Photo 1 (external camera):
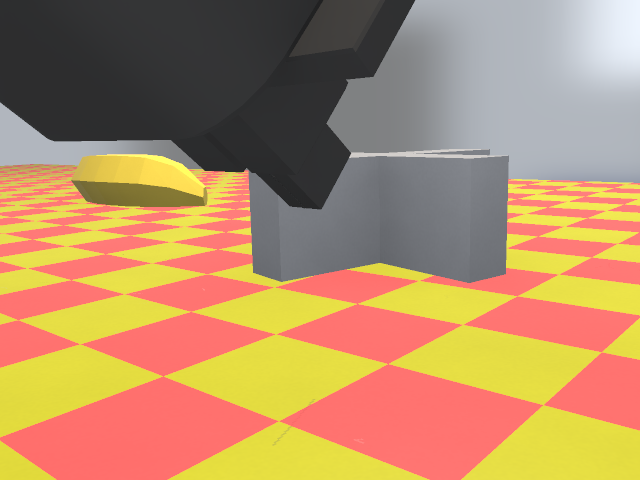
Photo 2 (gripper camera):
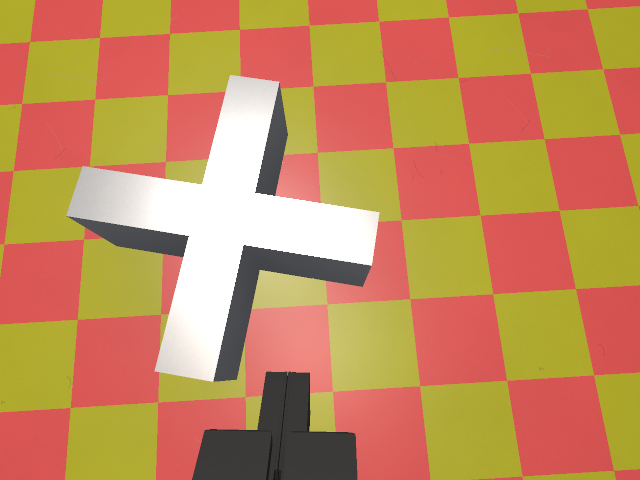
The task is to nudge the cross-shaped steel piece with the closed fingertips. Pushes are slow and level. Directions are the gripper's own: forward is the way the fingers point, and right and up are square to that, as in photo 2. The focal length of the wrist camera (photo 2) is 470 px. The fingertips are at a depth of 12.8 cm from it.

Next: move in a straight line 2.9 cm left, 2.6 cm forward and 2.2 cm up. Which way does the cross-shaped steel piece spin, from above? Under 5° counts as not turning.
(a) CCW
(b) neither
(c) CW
c

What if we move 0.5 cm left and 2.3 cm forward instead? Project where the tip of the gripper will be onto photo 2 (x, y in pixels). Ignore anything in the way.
[277, 332]

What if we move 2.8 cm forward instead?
[295, 321]

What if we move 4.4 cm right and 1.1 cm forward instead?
[442, 365]

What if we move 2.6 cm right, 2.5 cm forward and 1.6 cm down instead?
[374, 362]

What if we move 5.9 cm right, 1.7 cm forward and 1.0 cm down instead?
[483, 372]

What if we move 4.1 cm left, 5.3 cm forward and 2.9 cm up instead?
[175, 204]

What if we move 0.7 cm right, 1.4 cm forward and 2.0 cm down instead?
[315, 396]
